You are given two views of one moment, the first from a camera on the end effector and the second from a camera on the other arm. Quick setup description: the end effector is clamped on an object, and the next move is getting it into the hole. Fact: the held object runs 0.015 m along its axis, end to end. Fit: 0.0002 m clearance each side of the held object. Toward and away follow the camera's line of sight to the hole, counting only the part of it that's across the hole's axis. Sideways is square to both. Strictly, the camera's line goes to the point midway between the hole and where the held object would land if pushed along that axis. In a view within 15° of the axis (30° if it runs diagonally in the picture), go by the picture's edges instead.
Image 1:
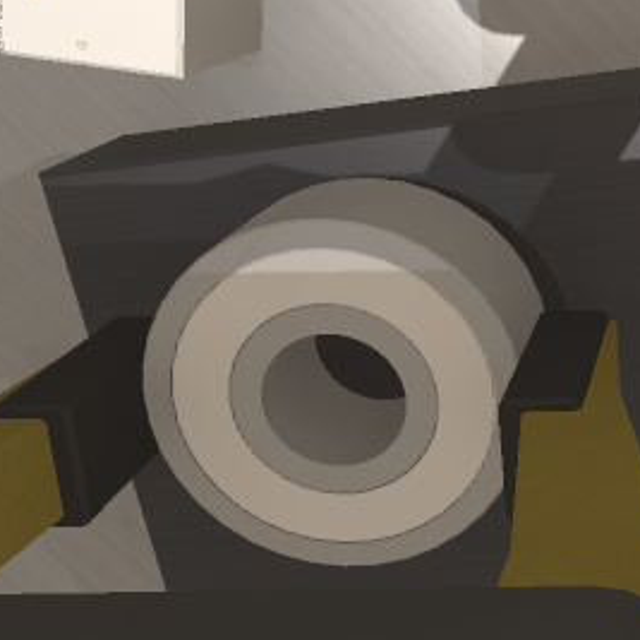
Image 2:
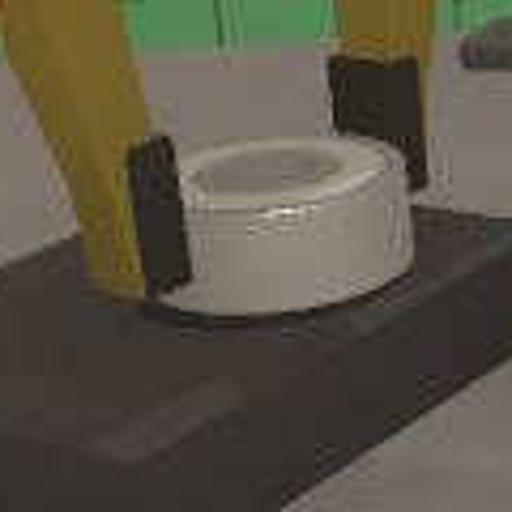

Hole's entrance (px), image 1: (399, 347)
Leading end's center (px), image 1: (379, 341)
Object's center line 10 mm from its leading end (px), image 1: (349, 380)
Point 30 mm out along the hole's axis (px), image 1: (301, 485)
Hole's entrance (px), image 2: (264, 276)
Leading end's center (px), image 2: (278, 263)
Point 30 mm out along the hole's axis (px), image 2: (239, 85)
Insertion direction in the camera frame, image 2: [0.06, 0.92, 0.38]
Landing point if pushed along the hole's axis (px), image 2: (280, 275)
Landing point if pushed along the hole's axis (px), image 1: (384, 334)

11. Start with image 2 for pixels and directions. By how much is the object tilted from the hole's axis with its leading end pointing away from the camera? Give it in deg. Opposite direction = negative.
0

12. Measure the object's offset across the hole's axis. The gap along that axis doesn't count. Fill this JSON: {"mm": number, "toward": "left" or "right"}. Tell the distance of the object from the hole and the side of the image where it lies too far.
{"mm": 2, "toward": "right"}

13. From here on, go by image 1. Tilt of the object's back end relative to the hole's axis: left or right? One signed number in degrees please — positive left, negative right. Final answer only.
0
